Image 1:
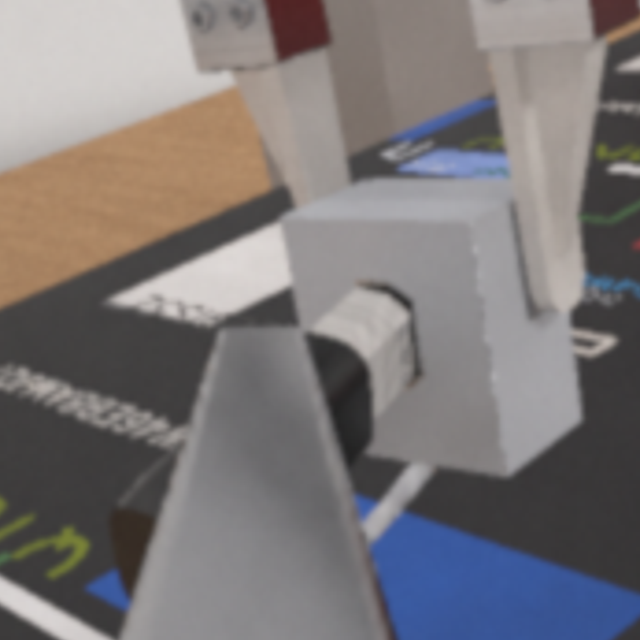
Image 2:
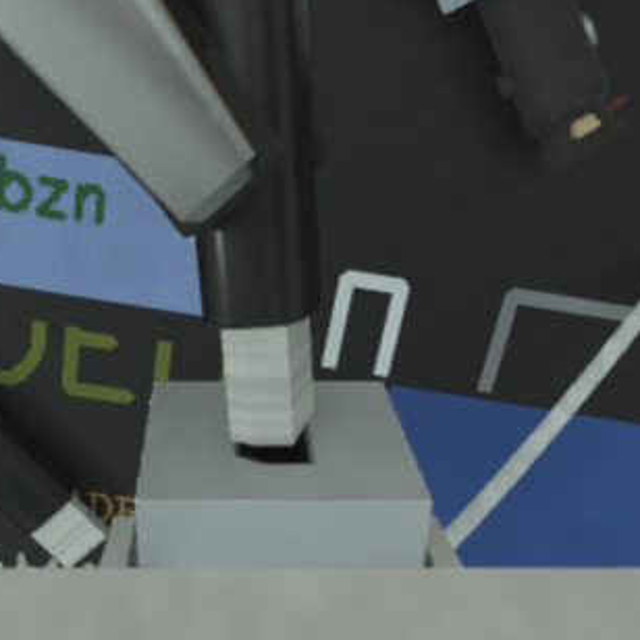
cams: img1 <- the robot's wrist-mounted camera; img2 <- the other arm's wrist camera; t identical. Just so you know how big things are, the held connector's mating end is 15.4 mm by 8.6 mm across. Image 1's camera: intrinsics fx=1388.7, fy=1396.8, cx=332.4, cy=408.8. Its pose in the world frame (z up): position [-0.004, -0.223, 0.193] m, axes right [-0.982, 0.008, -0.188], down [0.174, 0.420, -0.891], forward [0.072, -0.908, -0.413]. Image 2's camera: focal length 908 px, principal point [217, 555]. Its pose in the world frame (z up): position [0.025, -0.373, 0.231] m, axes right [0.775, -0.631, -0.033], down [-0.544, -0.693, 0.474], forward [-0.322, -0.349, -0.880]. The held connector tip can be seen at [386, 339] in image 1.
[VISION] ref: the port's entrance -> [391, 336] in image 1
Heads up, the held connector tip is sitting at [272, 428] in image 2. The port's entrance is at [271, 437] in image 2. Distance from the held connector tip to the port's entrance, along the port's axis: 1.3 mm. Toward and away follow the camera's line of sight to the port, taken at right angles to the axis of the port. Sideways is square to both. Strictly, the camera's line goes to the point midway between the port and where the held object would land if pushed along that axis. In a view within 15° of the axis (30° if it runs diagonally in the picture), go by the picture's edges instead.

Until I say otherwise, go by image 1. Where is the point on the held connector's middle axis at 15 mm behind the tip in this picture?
[332, 393]

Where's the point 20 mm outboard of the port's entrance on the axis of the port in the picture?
[303, 387]

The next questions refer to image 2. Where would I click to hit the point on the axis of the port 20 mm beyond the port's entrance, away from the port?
[277, 284]

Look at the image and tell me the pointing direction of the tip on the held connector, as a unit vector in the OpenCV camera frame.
[0.09, 0.92, 0.39]

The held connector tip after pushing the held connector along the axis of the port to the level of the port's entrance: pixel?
[272, 437]

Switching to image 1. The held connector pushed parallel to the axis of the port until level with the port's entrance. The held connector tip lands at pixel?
[391, 336]

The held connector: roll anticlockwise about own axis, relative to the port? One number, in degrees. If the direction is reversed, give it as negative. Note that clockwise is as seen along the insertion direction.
-14.4

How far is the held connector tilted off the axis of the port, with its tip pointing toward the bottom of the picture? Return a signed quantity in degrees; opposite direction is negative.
-10.3

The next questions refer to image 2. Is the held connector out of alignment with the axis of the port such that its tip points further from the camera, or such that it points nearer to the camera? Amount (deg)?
Nearer, 8.5°
